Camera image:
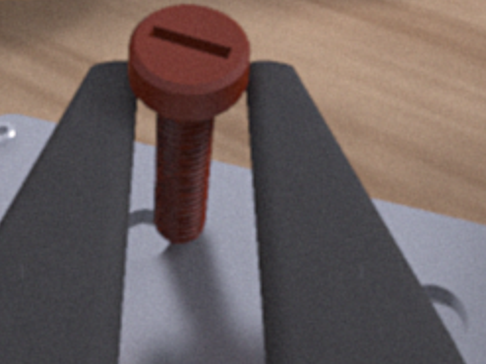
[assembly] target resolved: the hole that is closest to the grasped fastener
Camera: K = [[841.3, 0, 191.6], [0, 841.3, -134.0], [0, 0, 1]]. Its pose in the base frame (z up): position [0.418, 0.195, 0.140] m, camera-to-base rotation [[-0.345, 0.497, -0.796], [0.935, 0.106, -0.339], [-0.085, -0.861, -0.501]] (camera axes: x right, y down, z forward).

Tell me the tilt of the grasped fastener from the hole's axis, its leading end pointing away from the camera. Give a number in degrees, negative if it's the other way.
5

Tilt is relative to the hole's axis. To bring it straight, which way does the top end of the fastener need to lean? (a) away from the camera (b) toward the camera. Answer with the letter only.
a

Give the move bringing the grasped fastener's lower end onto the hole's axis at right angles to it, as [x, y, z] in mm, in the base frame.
[2.4, -5.2, 0.0]

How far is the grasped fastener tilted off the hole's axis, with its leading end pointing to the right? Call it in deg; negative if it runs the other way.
-7

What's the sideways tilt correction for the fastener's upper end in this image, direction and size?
Left, 7°

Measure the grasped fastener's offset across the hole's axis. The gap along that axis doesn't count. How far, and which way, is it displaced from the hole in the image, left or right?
5.7 mm right

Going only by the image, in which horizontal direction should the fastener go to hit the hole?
Leftward

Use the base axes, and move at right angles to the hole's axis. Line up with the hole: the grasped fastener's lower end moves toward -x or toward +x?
+x

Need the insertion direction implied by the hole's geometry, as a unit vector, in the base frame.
[0.00, 0.00, -1.00]

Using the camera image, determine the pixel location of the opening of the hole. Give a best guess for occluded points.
(142, 234)

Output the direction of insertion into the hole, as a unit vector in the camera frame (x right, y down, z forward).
[0.08, 0.86, 0.50]

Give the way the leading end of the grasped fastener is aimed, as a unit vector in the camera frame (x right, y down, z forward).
[-0.04, 0.83, 0.56]

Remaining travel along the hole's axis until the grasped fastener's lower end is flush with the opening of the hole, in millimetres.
1.9 mm

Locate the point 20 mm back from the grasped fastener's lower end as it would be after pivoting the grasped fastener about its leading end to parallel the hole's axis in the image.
(166, 125)

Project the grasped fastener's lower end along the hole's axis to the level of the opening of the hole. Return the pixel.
(180, 229)
